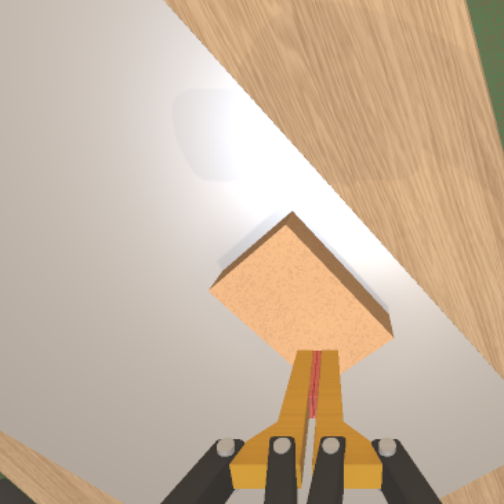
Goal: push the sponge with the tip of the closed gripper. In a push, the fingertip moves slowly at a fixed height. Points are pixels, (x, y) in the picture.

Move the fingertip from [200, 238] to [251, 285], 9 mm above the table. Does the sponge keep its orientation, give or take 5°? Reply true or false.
false
